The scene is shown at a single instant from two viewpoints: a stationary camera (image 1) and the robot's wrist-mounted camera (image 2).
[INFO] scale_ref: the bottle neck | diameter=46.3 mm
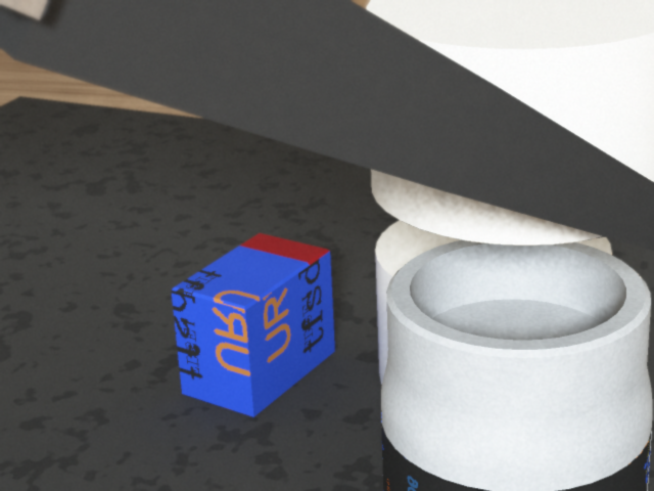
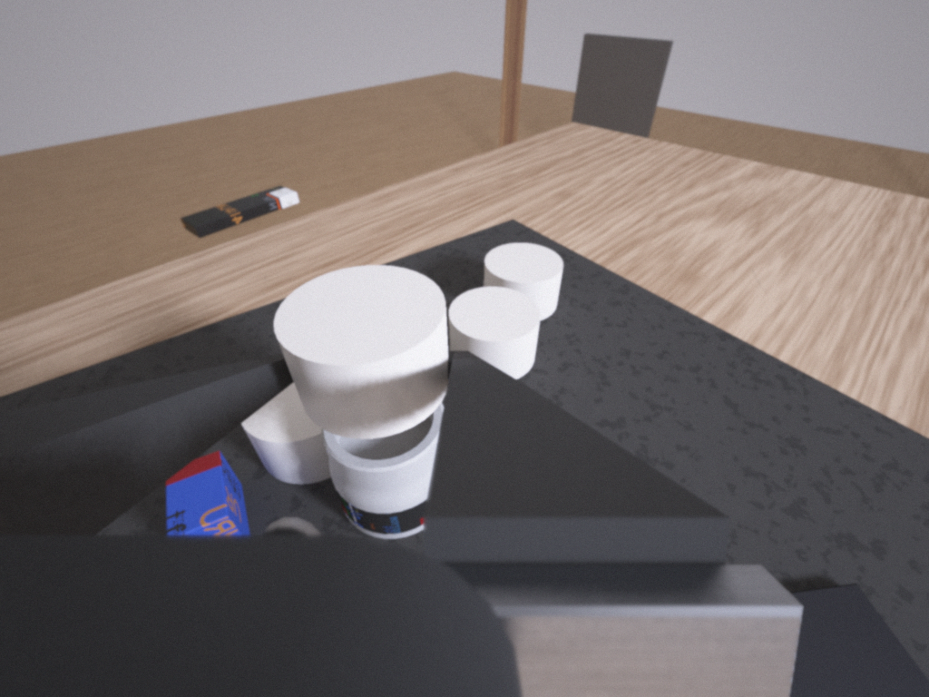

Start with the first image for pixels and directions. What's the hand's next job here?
It's lined up and straight, so push it straight on.
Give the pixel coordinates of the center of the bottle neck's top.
x=517, y=287
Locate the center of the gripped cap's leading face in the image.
x=519, y=184
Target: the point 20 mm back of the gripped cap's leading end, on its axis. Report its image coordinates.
x=521, y=71
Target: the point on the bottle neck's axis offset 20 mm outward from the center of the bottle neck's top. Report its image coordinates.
x=519, y=182
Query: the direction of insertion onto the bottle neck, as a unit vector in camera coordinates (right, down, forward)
[0.04, 0.90, 0.42]
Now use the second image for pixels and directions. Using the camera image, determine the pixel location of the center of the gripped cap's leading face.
x=376, y=380
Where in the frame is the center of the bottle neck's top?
x=383, y=417
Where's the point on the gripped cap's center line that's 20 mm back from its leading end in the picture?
x=367, y=336
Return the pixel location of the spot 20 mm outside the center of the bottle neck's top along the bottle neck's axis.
x=376, y=380
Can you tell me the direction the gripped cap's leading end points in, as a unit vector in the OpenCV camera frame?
[0.01, 0.76, 0.66]
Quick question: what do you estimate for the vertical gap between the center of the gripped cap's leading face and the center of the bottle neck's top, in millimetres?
19.7 mm
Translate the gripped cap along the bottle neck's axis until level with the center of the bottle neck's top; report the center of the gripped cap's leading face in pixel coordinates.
x=383, y=417
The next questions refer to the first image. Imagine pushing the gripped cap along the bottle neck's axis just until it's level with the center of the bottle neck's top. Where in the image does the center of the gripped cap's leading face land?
x=517, y=287
